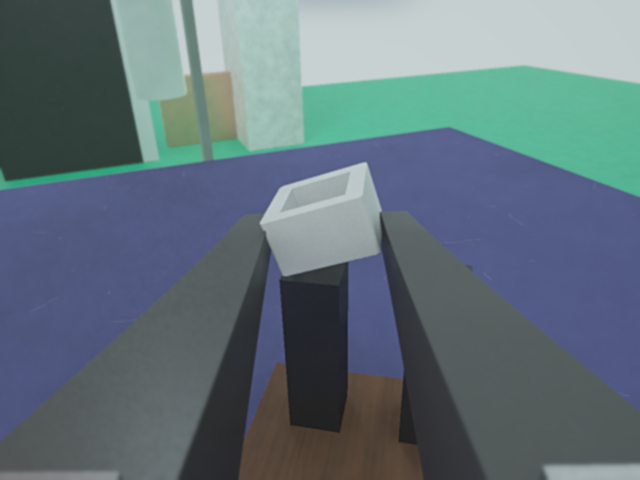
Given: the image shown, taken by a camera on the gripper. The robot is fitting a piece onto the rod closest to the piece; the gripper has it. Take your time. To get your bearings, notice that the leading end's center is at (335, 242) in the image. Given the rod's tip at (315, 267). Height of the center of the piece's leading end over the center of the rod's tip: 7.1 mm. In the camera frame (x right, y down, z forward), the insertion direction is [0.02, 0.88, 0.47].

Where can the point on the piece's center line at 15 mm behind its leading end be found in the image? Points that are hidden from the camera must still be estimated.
(317, 193)
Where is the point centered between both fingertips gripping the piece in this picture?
(325, 223)
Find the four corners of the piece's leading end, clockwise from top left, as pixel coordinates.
(299, 233), (382, 211), (381, 254), (281, 278)
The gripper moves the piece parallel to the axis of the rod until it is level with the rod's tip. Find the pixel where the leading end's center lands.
(335, 264)
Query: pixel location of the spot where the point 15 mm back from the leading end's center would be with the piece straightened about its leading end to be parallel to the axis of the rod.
(334, 191)
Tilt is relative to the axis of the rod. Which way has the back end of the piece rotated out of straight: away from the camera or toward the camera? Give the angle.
Away from the camera, 3°
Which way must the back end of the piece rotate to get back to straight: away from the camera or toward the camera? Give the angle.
Toward the camera, 3°
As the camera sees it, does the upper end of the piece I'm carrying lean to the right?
No
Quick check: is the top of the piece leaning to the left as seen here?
Yes.
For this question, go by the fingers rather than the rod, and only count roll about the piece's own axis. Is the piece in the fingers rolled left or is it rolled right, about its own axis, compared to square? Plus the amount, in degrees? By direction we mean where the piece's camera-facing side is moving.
left, 8°
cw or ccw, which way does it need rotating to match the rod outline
cw
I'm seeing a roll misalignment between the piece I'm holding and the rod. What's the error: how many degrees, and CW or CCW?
5° CCW
